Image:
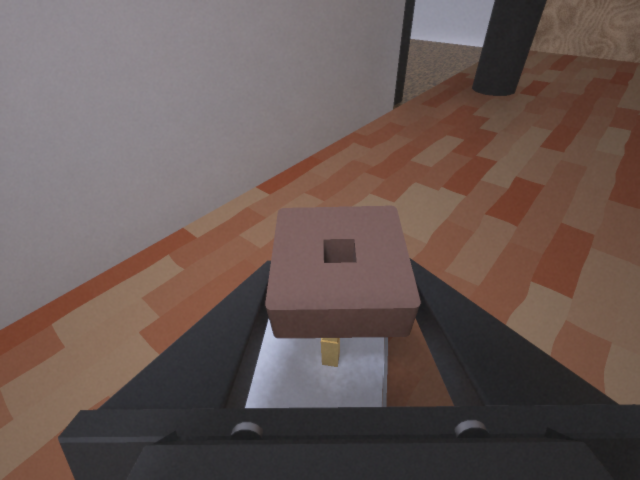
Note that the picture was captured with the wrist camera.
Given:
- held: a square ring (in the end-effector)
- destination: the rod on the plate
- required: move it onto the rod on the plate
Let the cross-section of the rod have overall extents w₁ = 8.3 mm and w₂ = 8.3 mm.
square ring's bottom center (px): x=338, y=281
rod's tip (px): x=330, y=334
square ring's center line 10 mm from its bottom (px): x=339, y=264
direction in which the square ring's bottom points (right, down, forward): [0.03, 0.70, 0.71]
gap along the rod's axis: 45.7 mm
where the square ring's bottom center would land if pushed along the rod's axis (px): x=338, y=346
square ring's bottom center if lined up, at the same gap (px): x=329, y=269

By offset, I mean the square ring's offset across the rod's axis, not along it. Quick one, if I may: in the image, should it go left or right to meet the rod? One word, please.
left

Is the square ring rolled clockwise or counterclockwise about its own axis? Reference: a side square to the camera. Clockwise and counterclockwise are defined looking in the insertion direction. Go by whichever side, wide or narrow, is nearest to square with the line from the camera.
counterclockwise

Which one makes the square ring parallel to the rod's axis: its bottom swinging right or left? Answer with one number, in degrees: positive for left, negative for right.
0

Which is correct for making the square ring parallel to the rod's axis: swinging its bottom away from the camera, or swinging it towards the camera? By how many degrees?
4 degrees towards

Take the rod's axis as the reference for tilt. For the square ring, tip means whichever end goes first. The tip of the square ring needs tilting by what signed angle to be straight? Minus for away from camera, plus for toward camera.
+4°

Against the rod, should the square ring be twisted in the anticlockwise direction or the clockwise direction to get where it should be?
clockwise

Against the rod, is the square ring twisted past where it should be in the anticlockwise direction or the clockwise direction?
anticlockwise

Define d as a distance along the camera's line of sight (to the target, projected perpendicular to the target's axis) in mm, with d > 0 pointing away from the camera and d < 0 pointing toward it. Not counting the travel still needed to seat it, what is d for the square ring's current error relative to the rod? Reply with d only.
-6.6
